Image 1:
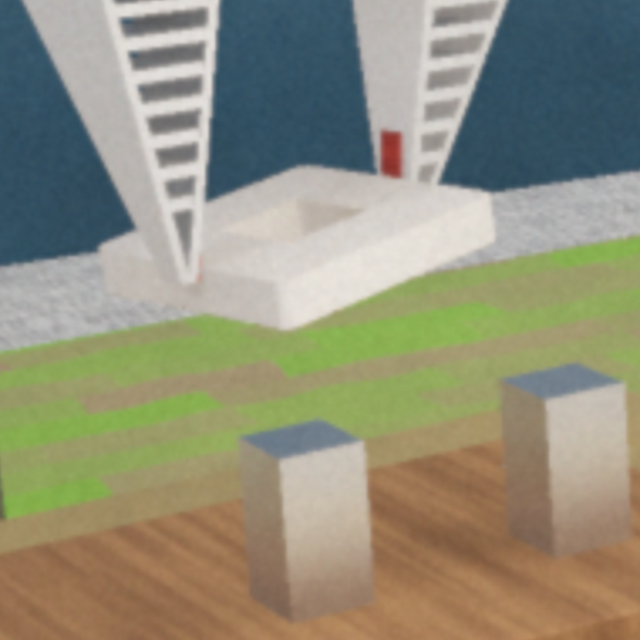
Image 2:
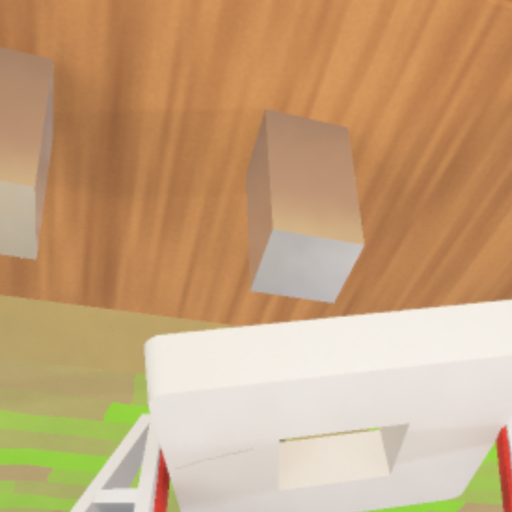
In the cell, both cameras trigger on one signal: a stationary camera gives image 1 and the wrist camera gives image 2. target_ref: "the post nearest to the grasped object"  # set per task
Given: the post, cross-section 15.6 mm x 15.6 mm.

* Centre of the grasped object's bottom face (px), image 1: [300, 266]
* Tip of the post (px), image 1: [300, 438]
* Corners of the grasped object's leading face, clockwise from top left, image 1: [101, 293], [310, 208], [502, 239], [288, 332]
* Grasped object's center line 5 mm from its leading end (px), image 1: [295, 237]
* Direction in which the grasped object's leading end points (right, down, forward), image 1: [0.16, 0.95, 0.25]
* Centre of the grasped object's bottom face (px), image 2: [330, 410]
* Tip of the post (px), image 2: [305, 268]
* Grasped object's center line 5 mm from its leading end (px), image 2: [336, 440]
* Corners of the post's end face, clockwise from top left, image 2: [272, 228], [364, 245], [333, 303], [250, 290]
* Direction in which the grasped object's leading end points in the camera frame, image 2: [-0.18, -0.89, 0.43]
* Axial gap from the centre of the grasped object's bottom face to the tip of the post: 30.5 mm
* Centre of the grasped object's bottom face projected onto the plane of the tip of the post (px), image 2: [314, 249]
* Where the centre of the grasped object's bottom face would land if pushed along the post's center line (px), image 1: [313, 446]

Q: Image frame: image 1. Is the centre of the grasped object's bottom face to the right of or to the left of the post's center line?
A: Right

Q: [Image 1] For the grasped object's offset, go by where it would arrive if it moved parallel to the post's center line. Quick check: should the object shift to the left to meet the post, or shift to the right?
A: It should shift to the left.

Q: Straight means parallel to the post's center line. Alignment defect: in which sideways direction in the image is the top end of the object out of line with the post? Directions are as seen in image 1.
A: Left

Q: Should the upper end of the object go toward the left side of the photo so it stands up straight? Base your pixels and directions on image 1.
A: No

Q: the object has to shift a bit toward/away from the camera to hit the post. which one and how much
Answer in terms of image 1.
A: away, 4.4 mm

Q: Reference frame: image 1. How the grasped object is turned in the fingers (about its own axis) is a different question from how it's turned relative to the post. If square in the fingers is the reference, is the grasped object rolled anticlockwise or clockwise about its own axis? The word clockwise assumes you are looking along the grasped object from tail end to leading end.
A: Clockwise

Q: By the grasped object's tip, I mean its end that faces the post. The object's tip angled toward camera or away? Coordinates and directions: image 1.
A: away

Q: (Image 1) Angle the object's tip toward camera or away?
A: toward

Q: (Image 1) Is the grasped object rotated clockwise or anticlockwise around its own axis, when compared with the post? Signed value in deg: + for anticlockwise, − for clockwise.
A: 15

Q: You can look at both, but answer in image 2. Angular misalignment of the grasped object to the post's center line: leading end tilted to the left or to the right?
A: Left

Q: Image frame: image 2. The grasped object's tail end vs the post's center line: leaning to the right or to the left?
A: Right

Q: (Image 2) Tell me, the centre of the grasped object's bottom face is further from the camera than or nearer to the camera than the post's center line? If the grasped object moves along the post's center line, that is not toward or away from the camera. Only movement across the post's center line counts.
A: Nearer

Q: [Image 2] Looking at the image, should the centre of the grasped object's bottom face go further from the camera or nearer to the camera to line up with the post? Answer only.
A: Further
